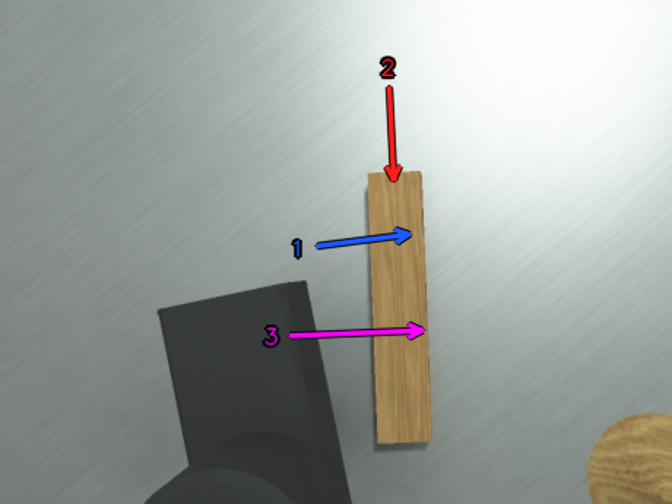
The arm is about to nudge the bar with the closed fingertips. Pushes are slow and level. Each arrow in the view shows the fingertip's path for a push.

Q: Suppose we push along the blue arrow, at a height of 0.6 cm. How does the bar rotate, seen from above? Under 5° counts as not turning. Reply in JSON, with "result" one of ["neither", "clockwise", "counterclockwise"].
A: {"result": "clockwise"}
